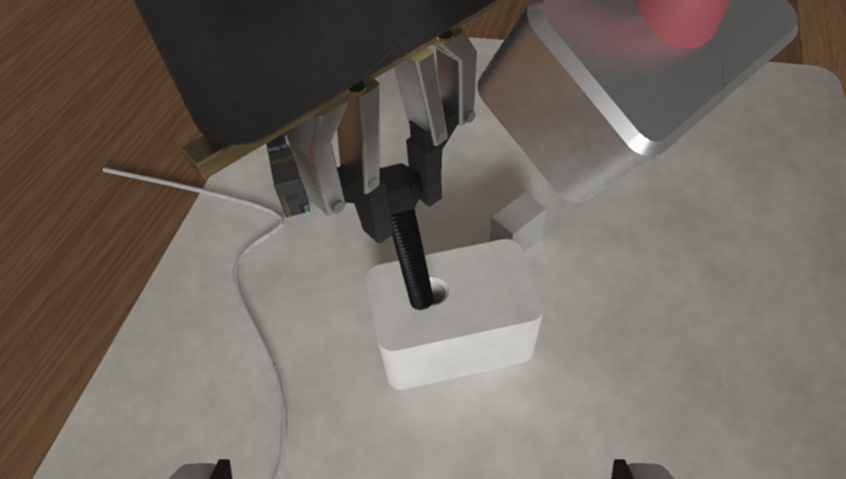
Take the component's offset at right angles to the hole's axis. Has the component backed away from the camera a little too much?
No
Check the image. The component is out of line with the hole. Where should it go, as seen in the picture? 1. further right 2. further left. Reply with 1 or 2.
1
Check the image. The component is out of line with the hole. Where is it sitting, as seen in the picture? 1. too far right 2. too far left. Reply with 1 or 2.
2
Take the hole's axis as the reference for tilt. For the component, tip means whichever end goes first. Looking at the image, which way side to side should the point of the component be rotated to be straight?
Left
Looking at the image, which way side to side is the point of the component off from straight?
Right
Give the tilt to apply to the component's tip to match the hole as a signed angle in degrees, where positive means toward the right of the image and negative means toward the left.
-5.0°
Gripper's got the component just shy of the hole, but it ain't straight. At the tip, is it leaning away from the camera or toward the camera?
Toward
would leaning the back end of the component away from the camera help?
no
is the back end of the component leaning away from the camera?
yes
